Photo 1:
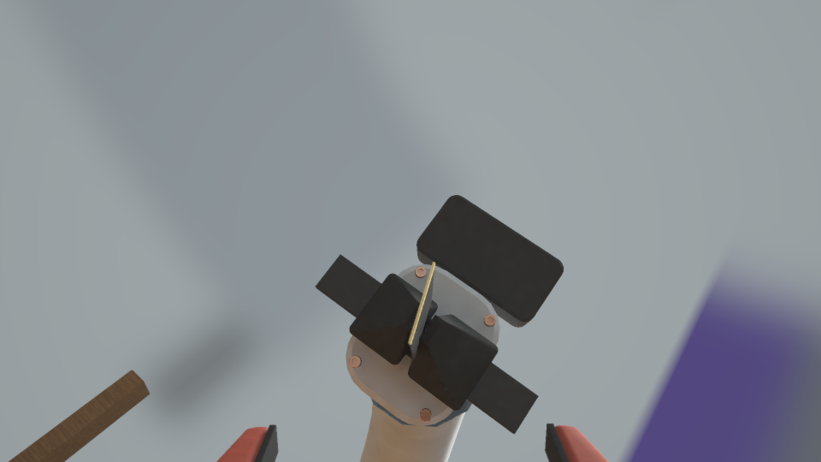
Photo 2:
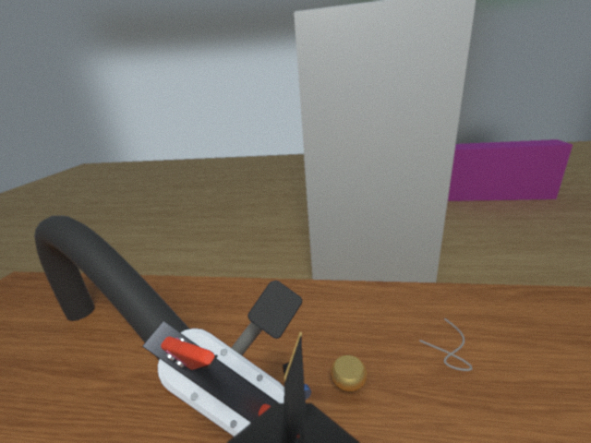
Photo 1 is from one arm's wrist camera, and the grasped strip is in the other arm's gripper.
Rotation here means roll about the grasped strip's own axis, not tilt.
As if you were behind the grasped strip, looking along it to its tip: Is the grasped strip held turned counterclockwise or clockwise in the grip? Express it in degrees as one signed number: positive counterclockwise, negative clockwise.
-19

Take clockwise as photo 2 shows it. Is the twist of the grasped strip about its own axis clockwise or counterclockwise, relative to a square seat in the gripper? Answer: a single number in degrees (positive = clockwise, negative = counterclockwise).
19

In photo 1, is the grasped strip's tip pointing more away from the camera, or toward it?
toward

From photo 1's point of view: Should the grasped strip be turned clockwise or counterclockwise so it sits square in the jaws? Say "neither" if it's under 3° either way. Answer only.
clockwise
